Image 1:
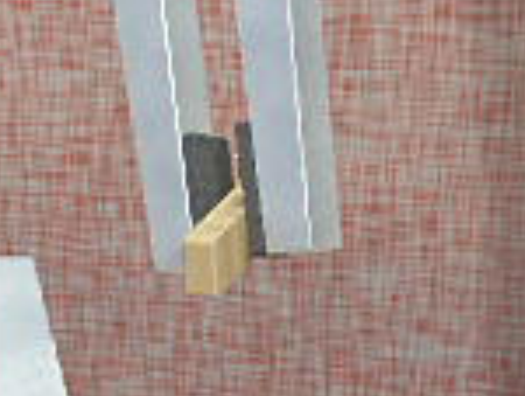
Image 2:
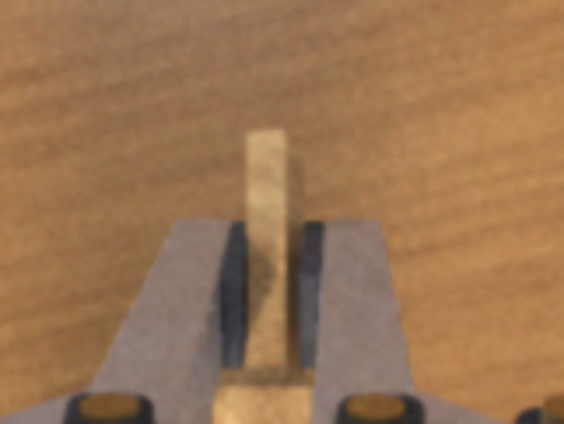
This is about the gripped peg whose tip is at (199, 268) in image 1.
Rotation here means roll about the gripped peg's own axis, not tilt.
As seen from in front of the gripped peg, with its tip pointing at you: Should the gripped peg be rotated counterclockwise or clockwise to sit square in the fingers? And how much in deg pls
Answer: counterclockwise, 14 degrees
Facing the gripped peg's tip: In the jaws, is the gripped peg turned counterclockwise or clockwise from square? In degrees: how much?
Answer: clockwise, 14 degrees
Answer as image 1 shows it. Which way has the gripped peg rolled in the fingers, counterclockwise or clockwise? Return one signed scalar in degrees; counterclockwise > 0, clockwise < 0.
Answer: -14
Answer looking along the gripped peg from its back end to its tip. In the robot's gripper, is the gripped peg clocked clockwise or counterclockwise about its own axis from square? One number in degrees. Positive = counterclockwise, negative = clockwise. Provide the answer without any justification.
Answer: +14
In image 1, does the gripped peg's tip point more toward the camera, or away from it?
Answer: toward
